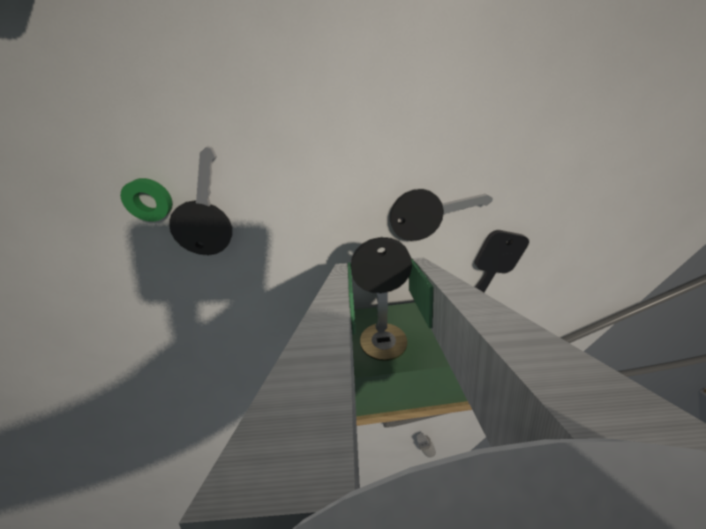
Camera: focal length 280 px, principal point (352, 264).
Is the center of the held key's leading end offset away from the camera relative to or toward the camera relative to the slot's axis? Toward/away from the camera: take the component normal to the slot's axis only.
away

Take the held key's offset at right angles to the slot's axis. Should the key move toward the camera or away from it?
toward

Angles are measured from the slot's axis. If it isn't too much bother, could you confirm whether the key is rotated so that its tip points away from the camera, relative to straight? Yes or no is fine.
No

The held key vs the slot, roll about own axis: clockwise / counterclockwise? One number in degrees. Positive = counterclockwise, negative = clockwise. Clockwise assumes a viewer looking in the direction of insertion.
-3
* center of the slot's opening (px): (383, 339)
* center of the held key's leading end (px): (381, 331)
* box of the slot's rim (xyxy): [376, 336, 391, 343]
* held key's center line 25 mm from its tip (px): (381, 292)
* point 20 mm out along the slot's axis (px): (383, 310)
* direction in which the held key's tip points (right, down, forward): [0.05, 0.86, 0.50]
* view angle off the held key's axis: 47°

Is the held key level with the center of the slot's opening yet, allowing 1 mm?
yes
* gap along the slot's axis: 0 mm
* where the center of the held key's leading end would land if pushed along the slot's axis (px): (381, 331)
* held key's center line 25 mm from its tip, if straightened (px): (380, 293)
